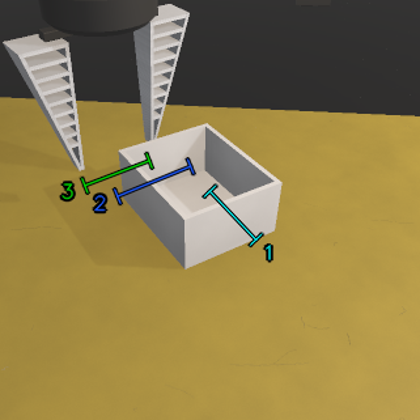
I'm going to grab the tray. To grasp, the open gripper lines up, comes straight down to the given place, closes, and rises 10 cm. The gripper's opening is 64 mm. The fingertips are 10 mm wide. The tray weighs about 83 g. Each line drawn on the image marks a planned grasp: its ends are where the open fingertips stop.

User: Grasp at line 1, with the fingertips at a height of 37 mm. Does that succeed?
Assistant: Yes
